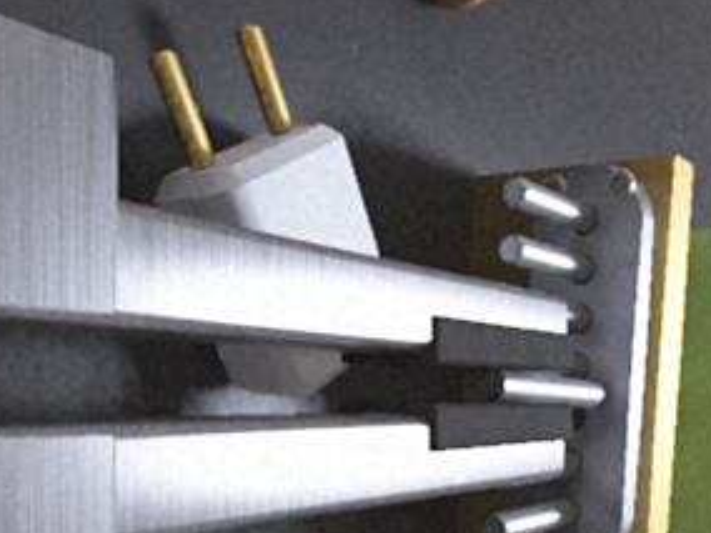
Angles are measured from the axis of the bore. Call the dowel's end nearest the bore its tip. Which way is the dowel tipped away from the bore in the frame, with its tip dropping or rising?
dropping
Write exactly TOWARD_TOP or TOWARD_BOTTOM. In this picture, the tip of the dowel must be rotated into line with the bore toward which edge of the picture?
TOWARD_TOP
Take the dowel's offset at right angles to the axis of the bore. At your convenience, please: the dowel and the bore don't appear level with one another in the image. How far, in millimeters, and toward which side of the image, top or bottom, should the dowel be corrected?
Toward the bottom, 4.7 mm
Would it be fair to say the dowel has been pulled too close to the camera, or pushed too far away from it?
pulled
